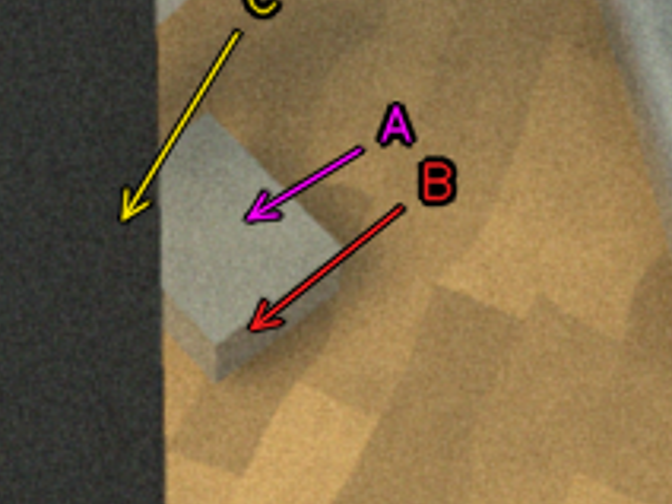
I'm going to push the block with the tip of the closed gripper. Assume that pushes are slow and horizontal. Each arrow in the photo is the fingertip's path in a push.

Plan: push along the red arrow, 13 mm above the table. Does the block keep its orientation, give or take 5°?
No
